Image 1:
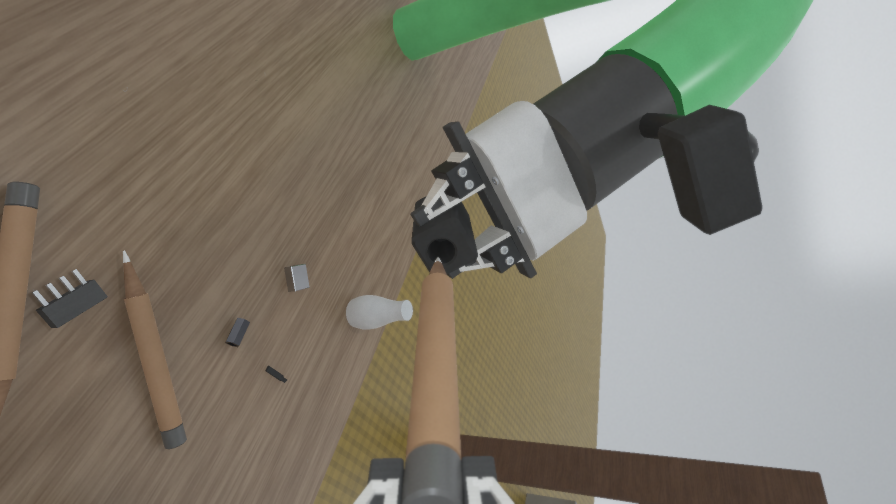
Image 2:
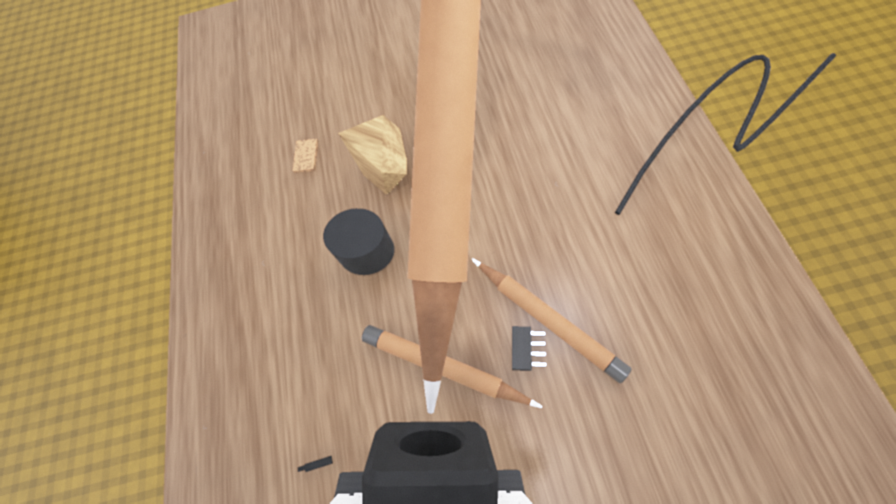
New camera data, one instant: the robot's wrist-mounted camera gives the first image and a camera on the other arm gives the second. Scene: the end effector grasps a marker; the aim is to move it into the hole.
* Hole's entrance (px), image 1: [441, 252]
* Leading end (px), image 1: [438, 258]
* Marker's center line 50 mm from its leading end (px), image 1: [437, 303]
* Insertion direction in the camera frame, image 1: [-0.04, -0.41, 0.91]
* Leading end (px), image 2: [430, 412]
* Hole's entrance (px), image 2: [430, 438]
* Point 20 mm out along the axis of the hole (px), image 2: [430, 358]
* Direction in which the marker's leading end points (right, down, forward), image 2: [-0.05, 1.00, 0.01]
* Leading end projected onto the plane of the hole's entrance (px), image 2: [430, 434]
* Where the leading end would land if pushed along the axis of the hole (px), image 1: [437, 254]
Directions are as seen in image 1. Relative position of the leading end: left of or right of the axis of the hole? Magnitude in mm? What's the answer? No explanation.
Left, 2.0 mm
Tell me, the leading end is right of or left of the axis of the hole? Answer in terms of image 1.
Left
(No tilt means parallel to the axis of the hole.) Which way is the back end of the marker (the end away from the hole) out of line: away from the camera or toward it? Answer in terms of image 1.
Toward it
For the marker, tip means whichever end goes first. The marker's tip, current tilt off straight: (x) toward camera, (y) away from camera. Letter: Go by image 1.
y
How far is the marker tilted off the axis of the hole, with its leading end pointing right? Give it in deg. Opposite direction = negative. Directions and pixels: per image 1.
+1
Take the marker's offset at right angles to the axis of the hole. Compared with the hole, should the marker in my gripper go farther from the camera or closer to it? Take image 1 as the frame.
It should go closer to the camera.
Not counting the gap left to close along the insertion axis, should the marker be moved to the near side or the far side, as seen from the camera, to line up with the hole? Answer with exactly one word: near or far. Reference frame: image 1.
near
